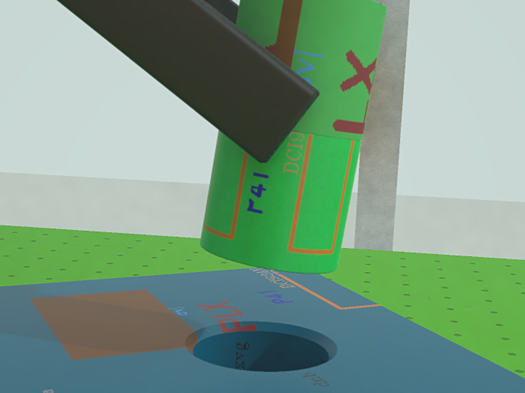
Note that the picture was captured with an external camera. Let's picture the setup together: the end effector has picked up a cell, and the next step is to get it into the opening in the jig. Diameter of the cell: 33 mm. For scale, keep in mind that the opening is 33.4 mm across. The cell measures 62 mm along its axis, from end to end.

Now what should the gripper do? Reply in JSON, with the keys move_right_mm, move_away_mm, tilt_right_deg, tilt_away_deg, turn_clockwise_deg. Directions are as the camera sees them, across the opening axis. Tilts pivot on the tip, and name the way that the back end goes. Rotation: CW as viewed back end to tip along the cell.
{"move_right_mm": -0.9, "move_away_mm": 2.9, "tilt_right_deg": -8, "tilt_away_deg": -2, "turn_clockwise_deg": 0}
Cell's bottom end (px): [268, 256]
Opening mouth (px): [261, 344]
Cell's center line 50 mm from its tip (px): [306, 44]
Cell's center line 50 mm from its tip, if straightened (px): [277, 40]
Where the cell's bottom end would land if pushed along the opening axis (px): [264, 348]
